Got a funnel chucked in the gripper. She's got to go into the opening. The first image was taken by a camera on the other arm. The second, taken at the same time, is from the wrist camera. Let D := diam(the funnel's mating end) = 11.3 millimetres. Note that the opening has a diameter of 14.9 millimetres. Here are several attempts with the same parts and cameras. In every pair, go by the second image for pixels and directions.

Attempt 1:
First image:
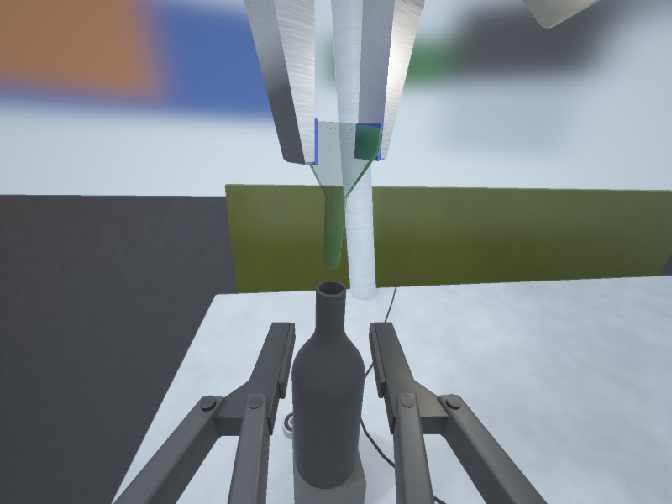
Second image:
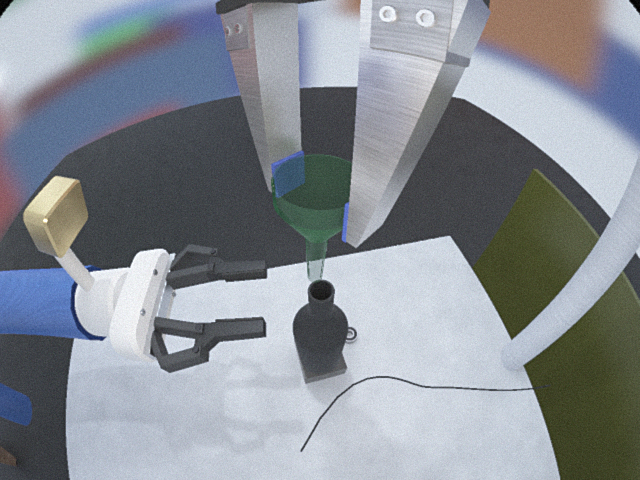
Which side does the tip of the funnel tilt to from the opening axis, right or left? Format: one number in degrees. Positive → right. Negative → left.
-2
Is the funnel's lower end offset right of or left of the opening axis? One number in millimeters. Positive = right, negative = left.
-4.1
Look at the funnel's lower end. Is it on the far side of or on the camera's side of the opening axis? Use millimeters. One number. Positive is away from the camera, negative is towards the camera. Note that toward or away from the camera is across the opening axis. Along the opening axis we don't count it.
0.1
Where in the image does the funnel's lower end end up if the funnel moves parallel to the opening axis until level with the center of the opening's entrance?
x=315, y=290
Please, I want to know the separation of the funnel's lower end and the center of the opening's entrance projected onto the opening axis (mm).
16.8 mm

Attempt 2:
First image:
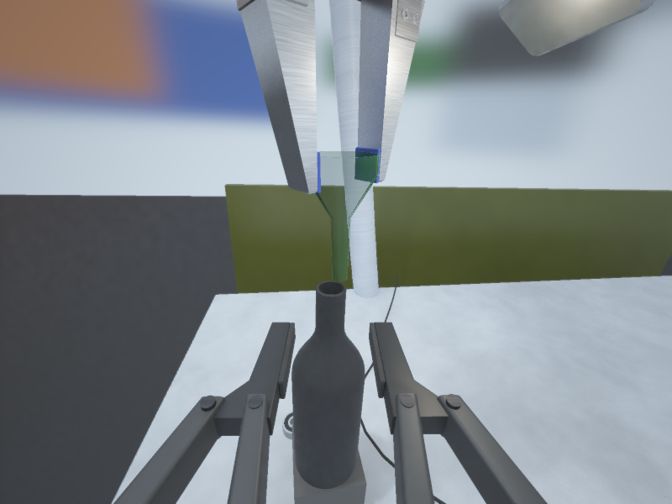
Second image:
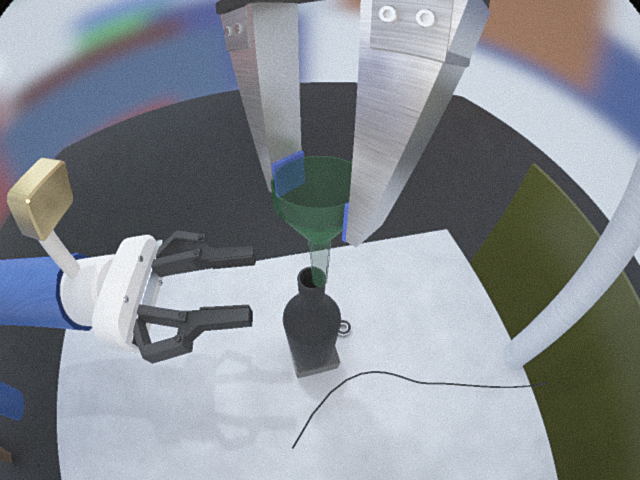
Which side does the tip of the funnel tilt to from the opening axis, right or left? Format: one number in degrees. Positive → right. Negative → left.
2
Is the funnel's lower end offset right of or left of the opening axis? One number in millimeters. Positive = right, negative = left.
5.2
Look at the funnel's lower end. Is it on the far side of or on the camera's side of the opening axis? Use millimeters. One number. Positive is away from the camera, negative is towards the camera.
-4.6
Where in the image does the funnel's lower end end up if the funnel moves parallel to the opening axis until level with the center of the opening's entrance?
x=319, y=284
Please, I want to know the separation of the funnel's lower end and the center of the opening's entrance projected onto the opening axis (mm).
4.3 mm

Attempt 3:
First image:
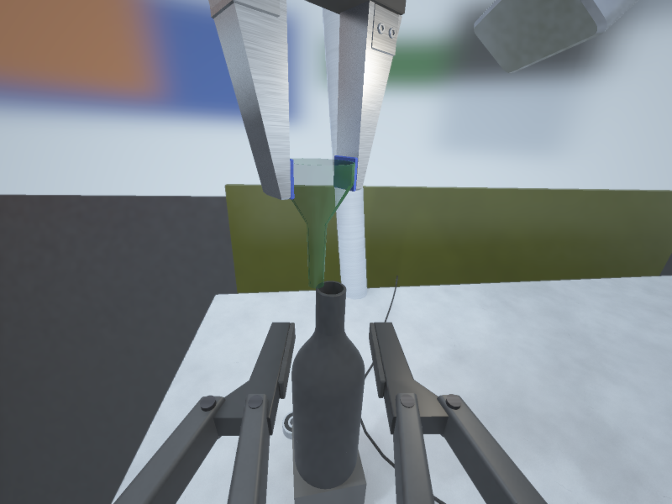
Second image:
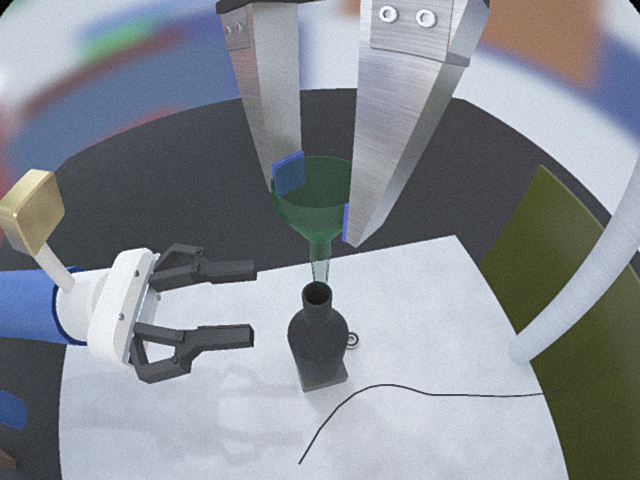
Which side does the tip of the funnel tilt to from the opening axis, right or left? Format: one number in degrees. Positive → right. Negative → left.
0
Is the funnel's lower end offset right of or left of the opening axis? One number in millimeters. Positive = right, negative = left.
2.2
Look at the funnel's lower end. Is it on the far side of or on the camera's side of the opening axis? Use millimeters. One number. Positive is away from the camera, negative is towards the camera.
9.3
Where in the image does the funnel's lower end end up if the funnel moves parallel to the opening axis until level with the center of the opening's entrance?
x=320, y=280
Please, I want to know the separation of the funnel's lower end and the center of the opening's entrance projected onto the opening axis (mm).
0.2 mm

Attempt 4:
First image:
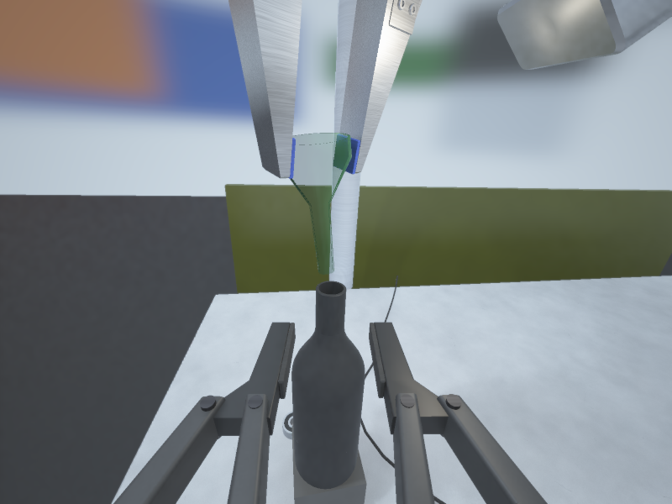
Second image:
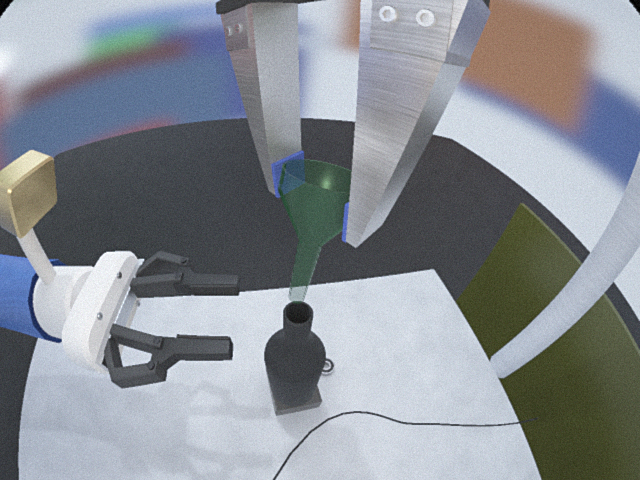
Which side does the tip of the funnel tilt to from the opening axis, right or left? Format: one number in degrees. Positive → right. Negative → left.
-7
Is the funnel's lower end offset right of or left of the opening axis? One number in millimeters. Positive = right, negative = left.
-1.8
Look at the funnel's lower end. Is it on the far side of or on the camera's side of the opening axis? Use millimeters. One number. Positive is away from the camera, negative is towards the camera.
2.8
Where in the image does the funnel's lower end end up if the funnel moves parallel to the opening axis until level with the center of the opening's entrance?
x=295, y=308
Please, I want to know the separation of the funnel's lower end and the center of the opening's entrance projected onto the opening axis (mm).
11.4 mm

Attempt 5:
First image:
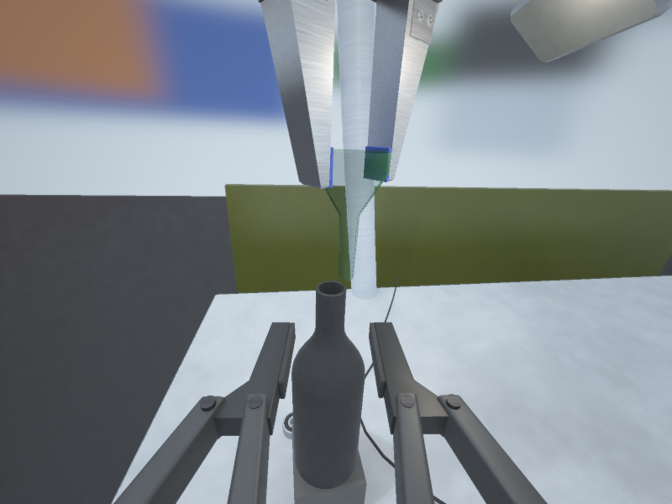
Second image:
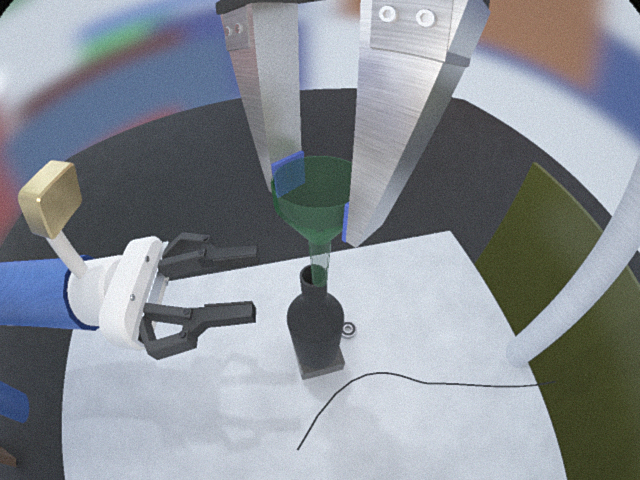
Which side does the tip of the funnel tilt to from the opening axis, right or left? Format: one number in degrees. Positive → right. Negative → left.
0
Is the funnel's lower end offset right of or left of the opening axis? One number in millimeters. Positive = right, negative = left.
3.9
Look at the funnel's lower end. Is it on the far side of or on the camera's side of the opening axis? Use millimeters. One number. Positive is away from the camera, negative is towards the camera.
-8.4
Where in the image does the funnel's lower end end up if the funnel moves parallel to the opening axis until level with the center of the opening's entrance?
x=320, y=285
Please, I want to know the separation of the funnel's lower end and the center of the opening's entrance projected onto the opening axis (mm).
5.8 mm
